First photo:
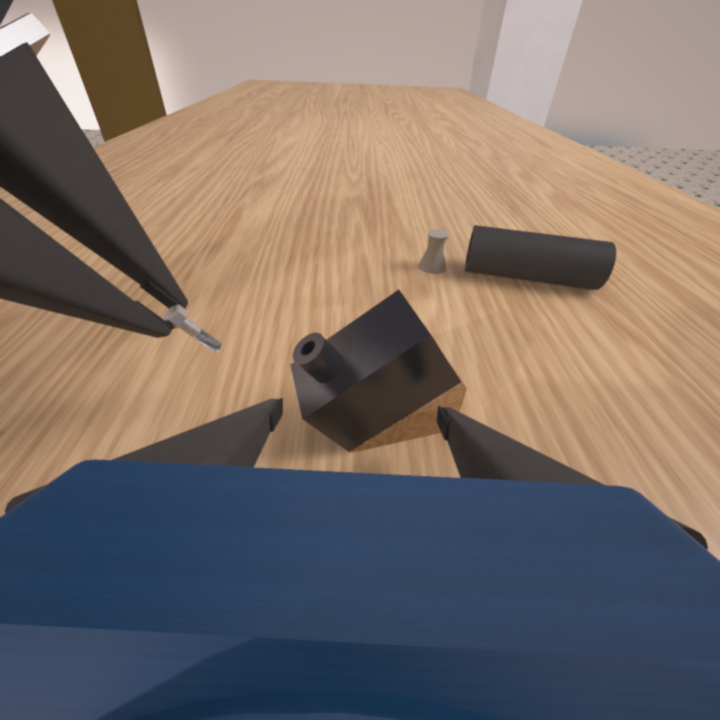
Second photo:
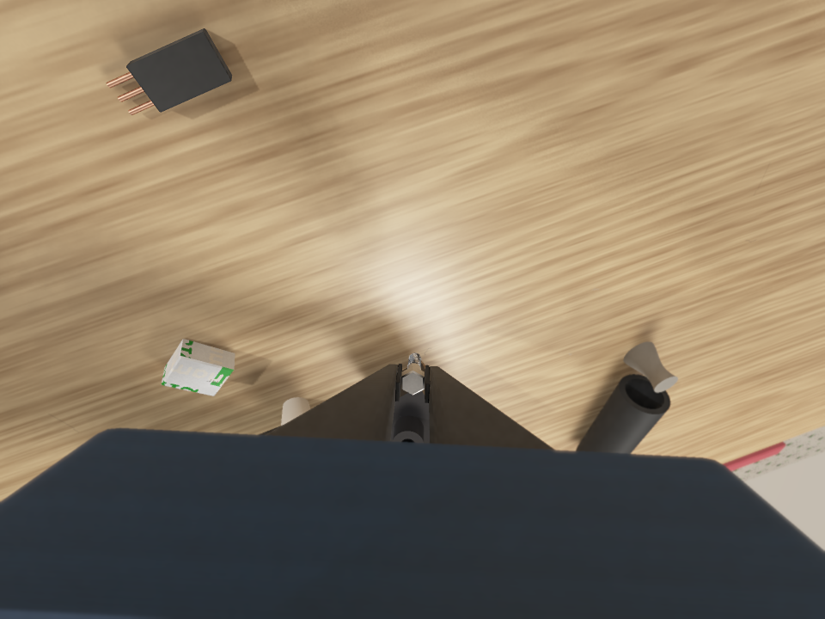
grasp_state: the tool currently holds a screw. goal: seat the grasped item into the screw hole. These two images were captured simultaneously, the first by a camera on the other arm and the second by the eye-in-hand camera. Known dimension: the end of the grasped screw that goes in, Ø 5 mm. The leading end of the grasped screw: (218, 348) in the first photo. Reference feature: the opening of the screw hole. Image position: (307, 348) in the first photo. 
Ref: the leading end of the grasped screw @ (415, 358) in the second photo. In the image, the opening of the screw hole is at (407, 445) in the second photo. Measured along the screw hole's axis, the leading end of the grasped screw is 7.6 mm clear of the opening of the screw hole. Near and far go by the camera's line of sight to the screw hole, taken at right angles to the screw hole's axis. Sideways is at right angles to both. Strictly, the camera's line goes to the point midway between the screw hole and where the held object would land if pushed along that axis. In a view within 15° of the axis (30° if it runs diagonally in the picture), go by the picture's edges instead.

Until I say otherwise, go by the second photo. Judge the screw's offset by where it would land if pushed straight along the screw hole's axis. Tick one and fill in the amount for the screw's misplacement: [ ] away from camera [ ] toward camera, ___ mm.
Toward camera, 43.4 mm
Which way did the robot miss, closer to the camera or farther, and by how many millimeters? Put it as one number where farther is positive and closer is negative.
-43.4 mm
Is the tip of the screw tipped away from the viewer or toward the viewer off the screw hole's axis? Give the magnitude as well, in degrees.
0°
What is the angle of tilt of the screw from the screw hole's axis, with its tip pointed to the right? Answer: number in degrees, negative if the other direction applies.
1
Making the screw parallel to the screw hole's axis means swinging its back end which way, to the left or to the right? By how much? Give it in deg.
Right, 1°
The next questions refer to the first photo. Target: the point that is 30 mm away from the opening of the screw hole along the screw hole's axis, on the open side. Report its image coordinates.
(249, 293)
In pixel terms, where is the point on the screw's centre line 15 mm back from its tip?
(188, 326)
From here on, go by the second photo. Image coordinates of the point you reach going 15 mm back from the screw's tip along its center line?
(413, 373)
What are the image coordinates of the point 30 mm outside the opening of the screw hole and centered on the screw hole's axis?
(404, 491)
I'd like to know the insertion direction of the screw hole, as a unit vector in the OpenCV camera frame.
[0.03, -0.26, 0.96]
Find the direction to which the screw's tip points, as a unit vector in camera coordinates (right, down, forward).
[0.04, -0.26, 0.96]
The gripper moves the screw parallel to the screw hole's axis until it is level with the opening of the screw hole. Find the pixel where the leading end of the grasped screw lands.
(415, 351)
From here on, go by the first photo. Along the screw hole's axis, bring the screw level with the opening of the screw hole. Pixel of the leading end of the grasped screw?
(231, 357)
